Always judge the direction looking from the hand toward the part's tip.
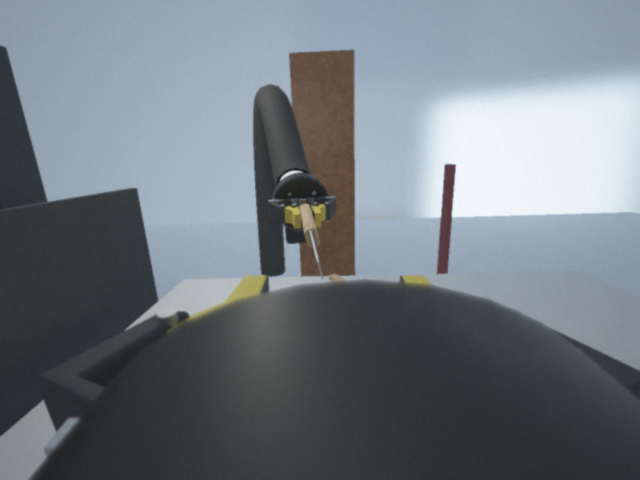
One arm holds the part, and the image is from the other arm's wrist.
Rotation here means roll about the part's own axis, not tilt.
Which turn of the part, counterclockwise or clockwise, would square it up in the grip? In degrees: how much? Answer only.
13 degrees counterclockwise
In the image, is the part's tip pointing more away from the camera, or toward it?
Toward
